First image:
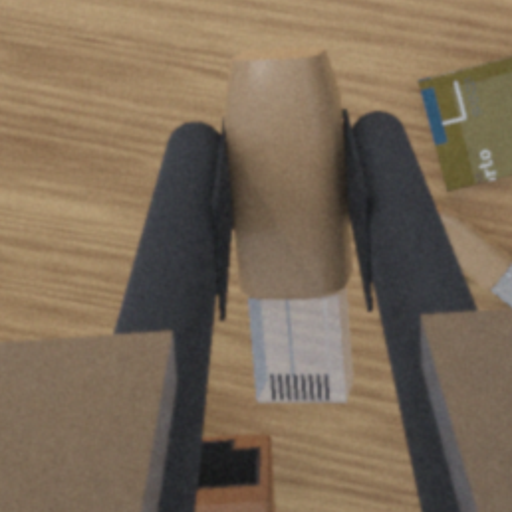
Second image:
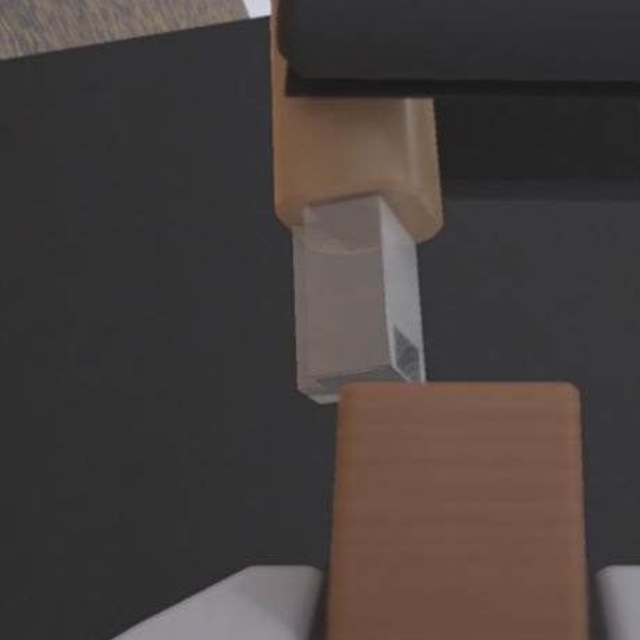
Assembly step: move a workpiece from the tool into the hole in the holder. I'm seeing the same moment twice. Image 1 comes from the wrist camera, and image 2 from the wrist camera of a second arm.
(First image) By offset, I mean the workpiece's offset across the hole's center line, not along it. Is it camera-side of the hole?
No.
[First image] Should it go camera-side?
Yes.
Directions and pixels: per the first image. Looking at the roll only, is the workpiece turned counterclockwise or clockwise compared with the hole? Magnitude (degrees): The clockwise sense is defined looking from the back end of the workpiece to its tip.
Clockwise, 12°
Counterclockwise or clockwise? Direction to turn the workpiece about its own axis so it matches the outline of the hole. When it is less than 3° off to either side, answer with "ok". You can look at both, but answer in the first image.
Counterclockwise
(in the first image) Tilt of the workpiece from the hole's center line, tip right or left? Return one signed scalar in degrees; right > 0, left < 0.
1
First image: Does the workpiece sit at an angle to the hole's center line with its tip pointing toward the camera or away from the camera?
Toward
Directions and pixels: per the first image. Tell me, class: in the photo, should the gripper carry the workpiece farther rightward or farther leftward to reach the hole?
It should carry it farther leftward.
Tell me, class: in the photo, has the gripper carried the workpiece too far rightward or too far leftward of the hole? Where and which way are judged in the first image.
It has carried it too far rightward.
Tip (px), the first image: (305,392)
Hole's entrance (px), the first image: (206,469)
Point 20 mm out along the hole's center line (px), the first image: (195,321)
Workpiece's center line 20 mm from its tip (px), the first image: (294,244)
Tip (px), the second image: (371,389)
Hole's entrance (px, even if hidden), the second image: (460,412)
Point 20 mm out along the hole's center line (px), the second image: (462,160)
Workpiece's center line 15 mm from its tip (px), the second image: (361,224)
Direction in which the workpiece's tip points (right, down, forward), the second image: [0.09, 0.93, -0.36]
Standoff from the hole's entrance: 5.2 mm
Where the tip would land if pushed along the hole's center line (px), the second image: (368,452)
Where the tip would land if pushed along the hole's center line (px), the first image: (307,428)
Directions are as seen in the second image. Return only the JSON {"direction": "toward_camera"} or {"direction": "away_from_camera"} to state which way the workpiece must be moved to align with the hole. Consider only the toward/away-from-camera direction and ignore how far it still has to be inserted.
{"direction": "toward_camera"}
